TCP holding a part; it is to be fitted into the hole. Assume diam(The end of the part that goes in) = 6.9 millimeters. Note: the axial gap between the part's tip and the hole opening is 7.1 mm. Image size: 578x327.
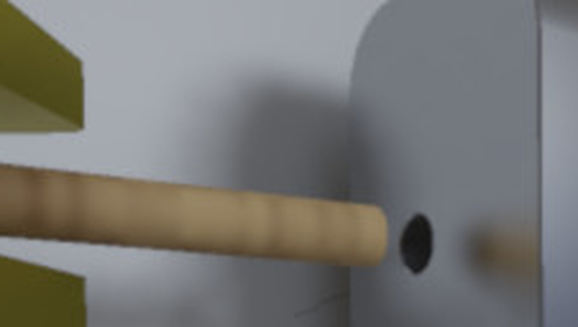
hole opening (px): (416, 244)
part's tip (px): (375, 237)
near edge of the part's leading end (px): (389, 238)
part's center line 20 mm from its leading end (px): (197, 219)
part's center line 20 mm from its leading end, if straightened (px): (203, 216)
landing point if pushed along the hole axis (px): (428, 243)
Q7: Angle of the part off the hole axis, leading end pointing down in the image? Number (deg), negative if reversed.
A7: -1
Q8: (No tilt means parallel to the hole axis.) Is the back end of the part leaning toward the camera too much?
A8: No
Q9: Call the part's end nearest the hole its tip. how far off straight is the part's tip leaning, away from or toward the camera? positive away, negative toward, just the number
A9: -5°
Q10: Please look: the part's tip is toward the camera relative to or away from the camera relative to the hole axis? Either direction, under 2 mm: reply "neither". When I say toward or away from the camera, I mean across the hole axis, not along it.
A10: toward
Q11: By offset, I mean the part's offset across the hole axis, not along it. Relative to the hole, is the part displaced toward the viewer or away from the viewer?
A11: Toward the viewer
